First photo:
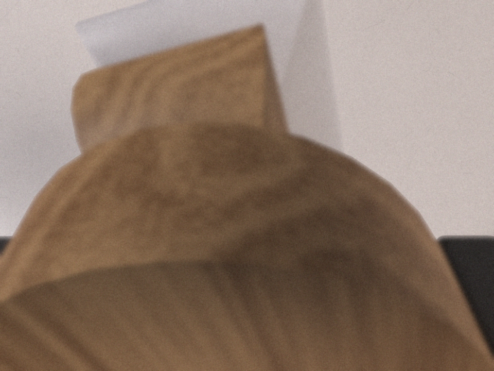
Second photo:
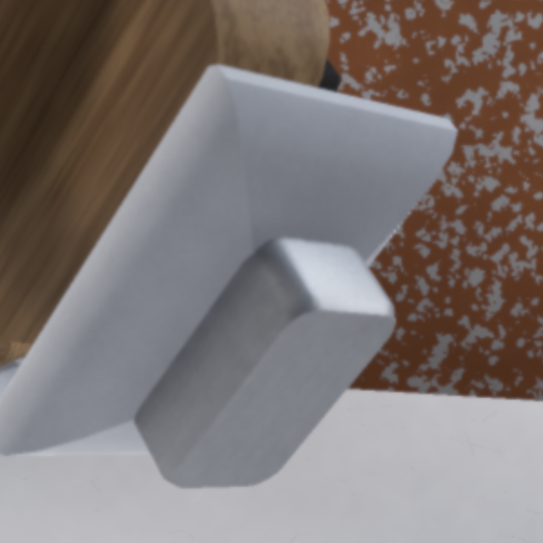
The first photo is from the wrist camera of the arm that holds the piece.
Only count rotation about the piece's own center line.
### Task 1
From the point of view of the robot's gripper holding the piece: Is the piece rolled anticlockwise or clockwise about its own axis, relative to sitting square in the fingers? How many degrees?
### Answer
Anticlockwise, 15°
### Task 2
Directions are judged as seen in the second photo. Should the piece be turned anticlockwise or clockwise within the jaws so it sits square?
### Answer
Anticlockwise
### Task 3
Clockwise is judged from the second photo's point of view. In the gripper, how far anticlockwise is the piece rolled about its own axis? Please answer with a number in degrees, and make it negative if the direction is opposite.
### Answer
-15
